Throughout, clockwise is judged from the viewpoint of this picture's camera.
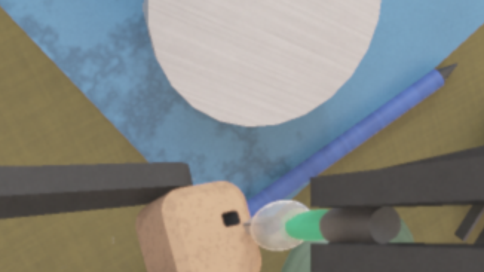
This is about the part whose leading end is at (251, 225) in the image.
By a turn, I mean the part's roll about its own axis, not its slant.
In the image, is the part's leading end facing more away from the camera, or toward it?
away
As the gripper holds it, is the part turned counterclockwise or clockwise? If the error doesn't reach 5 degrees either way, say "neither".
counterclockwise
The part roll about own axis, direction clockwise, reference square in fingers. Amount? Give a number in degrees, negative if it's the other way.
-29
